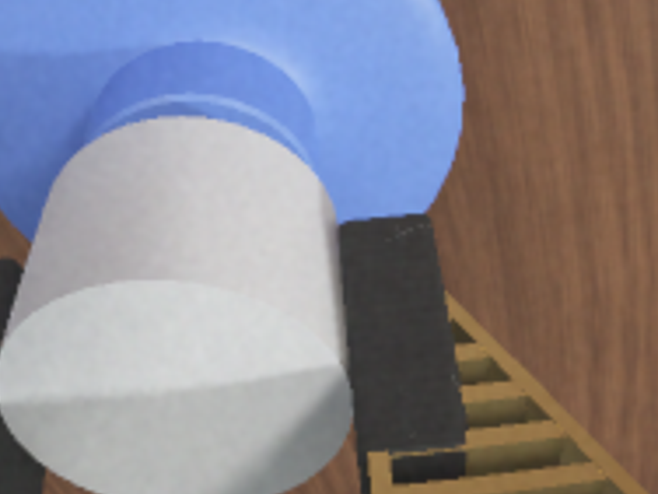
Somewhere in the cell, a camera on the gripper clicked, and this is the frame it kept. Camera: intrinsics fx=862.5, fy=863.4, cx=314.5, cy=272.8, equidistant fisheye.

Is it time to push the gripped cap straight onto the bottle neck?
Yes. It's lined up and straight, so slide it straight on.
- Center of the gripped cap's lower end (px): (190, 242)
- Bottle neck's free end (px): (194, 206)
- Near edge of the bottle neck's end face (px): (208, 102)
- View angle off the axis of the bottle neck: 38°
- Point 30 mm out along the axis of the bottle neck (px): (170, 428)
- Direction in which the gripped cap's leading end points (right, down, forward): [-0.03, -0.67, 0.74]
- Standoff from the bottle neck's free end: 6.0 mm
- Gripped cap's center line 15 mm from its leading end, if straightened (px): (178, 349)
